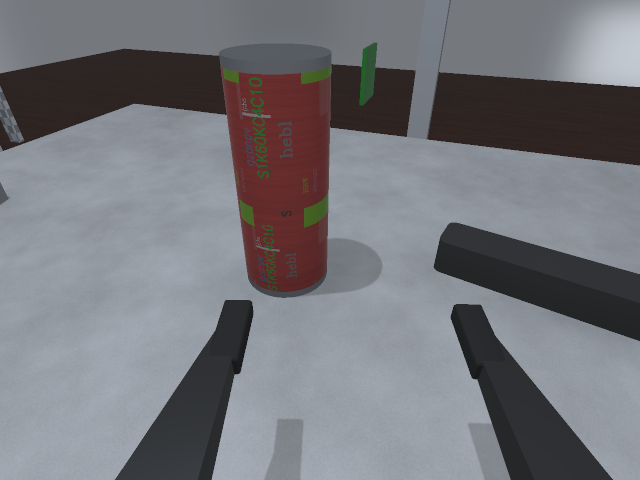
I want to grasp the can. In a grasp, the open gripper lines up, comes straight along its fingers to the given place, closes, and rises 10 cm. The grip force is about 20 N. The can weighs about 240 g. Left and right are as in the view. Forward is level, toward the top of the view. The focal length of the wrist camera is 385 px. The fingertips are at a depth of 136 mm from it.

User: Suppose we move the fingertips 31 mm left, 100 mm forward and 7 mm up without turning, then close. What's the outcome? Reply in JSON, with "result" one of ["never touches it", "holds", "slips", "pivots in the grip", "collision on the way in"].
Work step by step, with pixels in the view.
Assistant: Open fingertips: (221, 170) and (346, 172)
Their height above the table: 74 mm
Way in: clear.
The fingers overlap it by 23 mm from their tips.
Width at the pads: 51 mm
Once gripped, the pads press on it about 10° from head-on.
Weight: about 240 g
Center of mass: (282, 179)
The pads can hold that.
Answer: {"result": "holds"}
